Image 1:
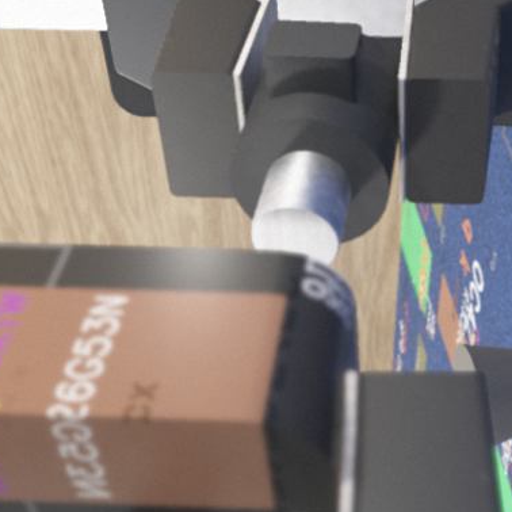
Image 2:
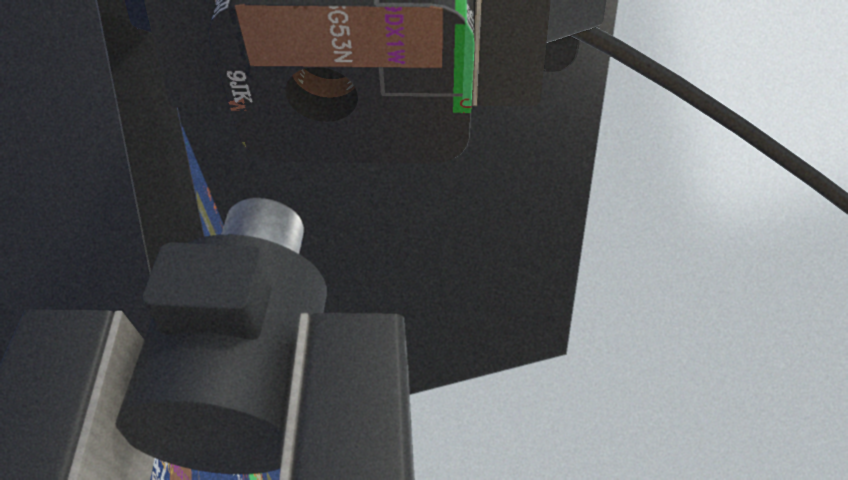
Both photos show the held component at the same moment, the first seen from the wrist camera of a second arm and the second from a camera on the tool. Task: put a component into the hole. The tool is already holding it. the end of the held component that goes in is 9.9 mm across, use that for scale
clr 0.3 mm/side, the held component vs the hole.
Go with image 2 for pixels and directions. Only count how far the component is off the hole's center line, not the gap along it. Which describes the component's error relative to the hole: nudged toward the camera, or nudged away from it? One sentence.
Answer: It's nudged away from the camera.
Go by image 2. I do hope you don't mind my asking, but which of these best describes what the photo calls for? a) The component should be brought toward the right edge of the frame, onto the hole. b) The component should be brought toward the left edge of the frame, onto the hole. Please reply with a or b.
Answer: a
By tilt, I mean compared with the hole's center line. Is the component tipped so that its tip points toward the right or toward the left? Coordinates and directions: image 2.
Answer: Its tip points toward the right.
